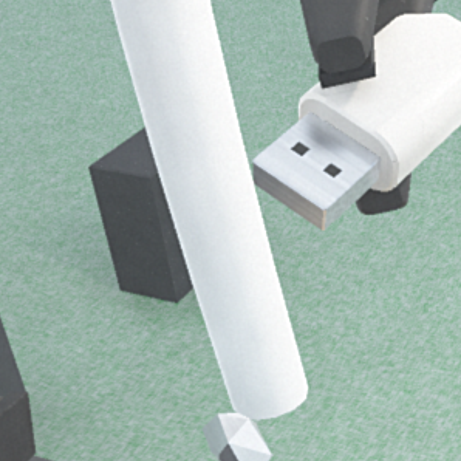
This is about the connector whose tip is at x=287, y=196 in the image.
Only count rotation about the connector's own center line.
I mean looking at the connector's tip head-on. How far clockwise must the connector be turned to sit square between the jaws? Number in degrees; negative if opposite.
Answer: -26.3
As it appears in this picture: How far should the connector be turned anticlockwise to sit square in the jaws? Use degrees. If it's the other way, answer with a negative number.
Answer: 26.3
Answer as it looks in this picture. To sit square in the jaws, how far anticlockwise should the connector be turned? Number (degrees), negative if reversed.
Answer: 26.3
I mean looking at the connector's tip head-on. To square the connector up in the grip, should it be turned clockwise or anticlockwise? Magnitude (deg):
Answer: 26.3° anticlockwise
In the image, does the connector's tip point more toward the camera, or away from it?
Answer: toward
